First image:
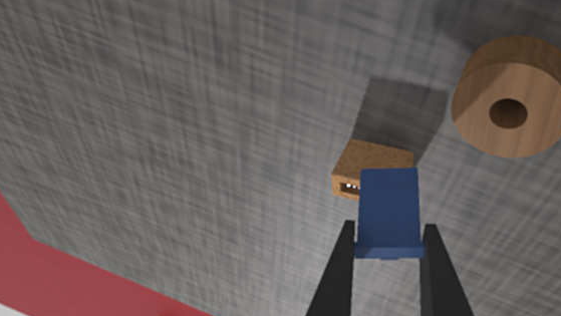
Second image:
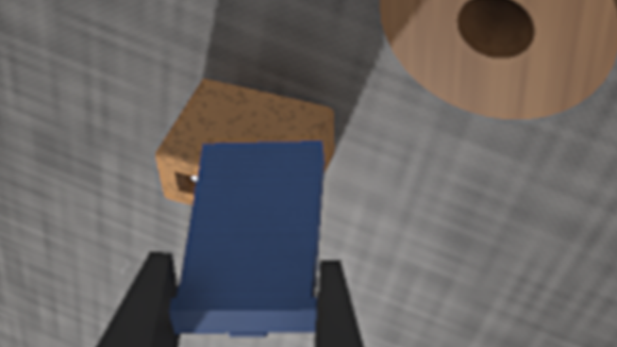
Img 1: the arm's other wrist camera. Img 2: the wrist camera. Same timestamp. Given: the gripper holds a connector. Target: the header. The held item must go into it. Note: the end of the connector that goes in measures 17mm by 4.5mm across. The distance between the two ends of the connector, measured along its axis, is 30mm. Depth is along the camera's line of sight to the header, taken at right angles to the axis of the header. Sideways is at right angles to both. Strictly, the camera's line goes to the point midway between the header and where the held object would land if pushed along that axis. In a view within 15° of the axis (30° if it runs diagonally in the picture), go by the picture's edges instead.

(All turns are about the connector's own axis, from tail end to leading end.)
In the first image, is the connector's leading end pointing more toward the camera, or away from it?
away
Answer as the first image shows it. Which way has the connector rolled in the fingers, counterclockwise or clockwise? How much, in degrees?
counterclockwise, 6 degrees
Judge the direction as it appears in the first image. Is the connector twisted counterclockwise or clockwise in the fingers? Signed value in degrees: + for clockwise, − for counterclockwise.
-6
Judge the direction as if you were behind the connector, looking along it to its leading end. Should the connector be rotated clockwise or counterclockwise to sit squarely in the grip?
clockwise
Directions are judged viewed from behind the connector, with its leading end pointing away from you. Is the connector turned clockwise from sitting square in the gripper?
no
